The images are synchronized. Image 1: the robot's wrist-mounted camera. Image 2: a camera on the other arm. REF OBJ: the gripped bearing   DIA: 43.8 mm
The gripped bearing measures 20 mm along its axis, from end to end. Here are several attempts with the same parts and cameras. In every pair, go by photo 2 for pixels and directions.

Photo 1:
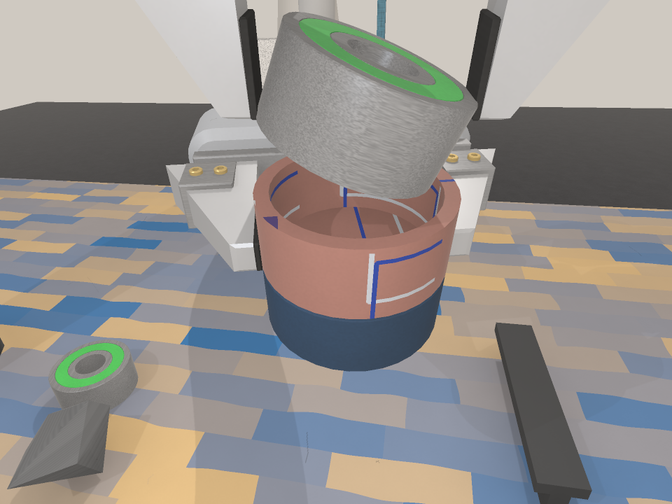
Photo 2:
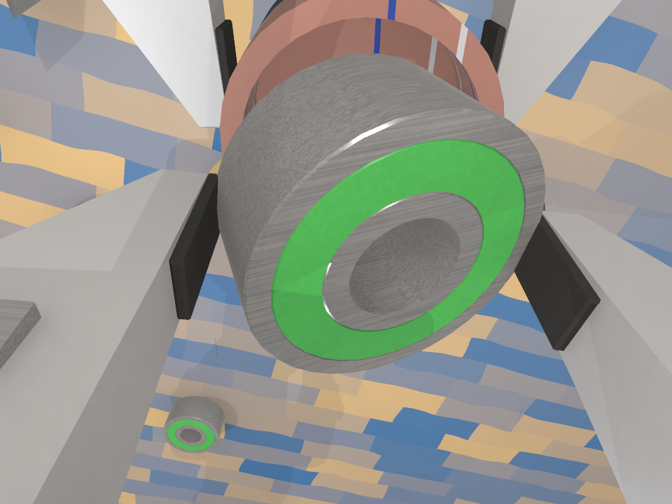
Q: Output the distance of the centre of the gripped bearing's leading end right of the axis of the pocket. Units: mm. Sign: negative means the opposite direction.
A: -2.9
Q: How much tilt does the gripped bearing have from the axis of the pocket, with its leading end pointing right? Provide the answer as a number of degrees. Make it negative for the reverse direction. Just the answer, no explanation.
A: -21
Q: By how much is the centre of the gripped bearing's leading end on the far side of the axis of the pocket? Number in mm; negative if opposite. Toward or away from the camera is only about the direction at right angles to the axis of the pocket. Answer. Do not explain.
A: 1.2
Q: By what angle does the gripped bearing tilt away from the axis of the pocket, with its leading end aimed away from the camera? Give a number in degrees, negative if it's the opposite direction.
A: -5
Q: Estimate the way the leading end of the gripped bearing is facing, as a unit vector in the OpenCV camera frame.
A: [-0.36, -0.61, 0.70]

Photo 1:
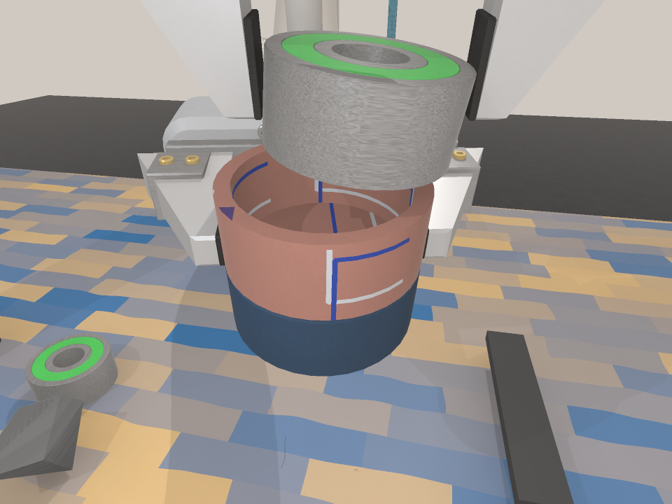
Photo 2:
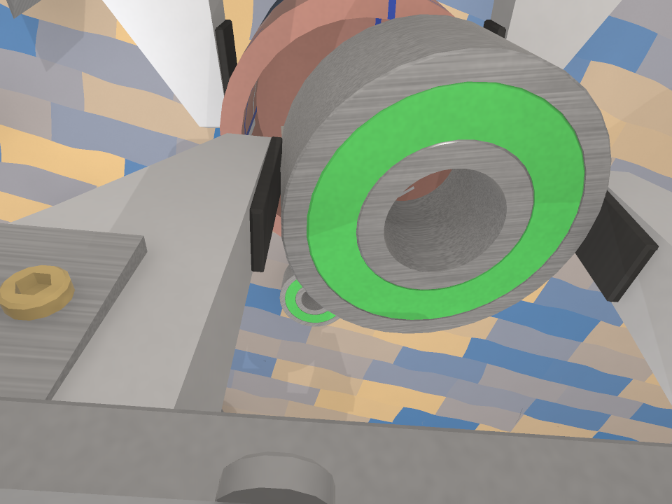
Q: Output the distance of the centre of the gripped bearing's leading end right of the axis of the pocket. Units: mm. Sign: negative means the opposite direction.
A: 8.0
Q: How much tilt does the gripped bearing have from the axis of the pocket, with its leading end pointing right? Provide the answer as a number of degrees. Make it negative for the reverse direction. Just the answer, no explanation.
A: -6
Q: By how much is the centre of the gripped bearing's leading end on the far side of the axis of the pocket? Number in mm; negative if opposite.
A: 0.0
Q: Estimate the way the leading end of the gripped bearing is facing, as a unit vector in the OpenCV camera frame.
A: [-0.10, -0.61, 0.79]

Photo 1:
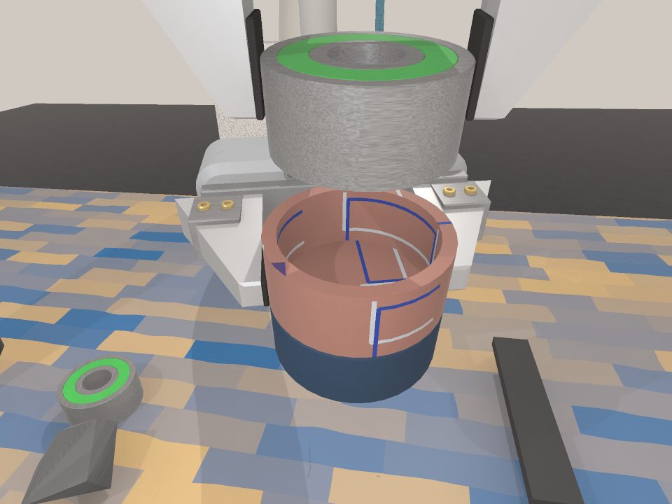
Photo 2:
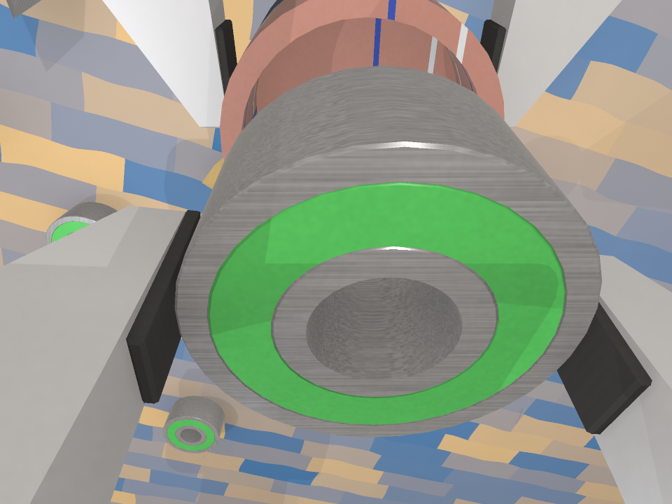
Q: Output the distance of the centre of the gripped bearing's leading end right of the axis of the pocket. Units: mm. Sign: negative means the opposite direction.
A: 0.0
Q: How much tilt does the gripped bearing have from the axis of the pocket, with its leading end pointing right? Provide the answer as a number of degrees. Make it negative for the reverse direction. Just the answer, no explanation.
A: 0
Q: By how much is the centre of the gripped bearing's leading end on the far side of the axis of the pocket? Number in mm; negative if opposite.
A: 0.0
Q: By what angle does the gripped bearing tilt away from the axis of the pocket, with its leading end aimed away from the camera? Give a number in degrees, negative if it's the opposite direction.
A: 0
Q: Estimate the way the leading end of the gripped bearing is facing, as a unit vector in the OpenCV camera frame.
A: [0.00, -0.63, 0.78]
